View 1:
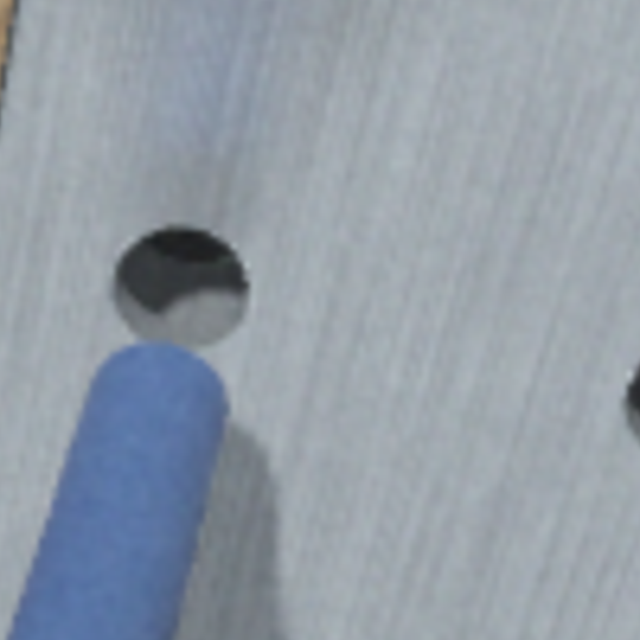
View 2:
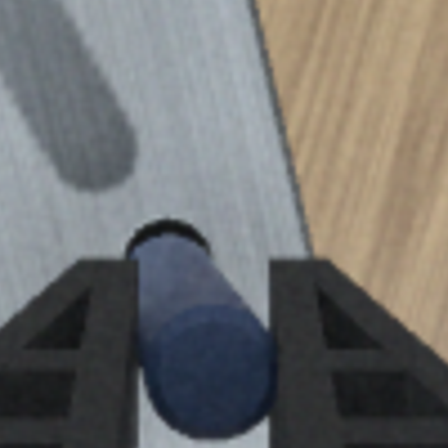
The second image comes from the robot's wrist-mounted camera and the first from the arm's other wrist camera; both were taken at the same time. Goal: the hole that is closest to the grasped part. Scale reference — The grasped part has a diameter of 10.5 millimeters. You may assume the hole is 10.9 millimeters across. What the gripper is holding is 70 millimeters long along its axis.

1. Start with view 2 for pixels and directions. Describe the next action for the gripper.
It's lined up and straight, so guide it straight in.
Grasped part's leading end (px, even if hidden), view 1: [160, 396]
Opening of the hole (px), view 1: [179, 292]
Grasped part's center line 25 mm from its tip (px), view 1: [107, 582]
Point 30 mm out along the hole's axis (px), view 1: [139, 488]
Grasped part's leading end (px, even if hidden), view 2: [168, 282]
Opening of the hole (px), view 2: [167, 263]
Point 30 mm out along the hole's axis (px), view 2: [172, 296]
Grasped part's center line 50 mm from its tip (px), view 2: [197, 340]
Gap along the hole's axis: 16.8 mm
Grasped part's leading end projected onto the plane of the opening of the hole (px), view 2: [166, 264]
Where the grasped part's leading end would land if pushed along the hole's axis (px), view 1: [182, 292]
